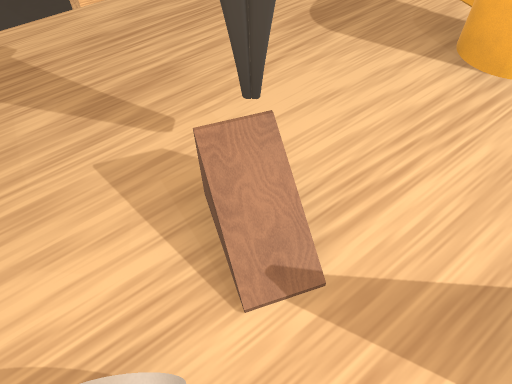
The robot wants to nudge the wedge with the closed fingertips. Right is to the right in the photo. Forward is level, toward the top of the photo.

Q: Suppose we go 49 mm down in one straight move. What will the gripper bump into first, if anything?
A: The table
